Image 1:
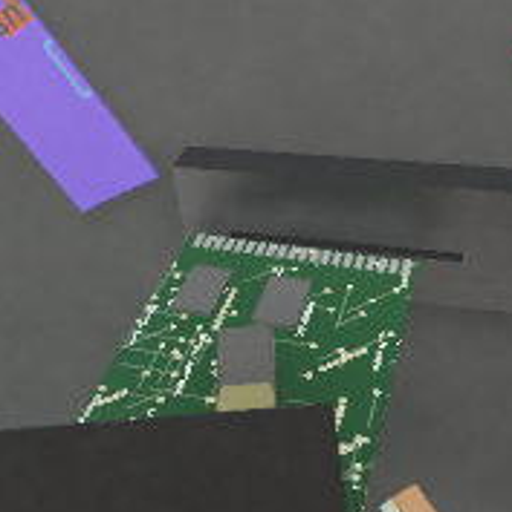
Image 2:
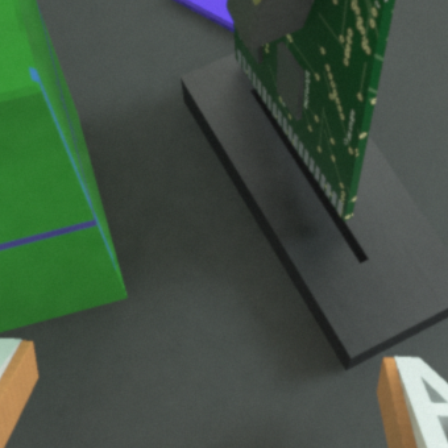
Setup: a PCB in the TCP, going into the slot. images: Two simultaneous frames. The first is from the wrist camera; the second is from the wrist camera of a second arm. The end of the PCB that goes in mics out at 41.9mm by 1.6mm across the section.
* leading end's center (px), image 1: (301, 249)
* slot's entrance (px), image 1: (342, 246)
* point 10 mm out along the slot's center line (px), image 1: (331, 282)
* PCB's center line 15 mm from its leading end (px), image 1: (277, 305)
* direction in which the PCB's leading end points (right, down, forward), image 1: [0.29, -0.56, 0.77]
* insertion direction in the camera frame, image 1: [0.24, -0.57, 0.78]
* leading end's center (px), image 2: (291, 135)
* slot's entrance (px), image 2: (307, 171)
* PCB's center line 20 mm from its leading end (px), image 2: (294, 54)
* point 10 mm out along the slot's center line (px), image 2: (311, 139)
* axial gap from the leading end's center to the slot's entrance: 2.4 mm
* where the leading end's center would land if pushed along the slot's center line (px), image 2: (290, 143)
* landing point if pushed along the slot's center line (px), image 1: (304, 241)
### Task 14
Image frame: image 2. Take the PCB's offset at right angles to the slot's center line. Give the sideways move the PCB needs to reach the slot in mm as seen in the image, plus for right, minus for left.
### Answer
+3.8 mm
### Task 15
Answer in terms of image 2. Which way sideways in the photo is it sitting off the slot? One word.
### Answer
left
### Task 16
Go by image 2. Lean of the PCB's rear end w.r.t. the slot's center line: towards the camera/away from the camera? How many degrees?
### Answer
away, 2.3°
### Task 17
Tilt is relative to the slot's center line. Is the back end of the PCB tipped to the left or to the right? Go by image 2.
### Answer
left
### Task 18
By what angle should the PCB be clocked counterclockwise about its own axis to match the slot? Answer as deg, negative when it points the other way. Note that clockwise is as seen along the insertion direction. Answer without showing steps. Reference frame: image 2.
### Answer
0.0
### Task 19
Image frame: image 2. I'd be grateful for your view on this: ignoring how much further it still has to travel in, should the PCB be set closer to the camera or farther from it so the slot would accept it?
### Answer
closer
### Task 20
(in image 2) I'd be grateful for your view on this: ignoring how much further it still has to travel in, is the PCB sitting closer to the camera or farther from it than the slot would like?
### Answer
farther
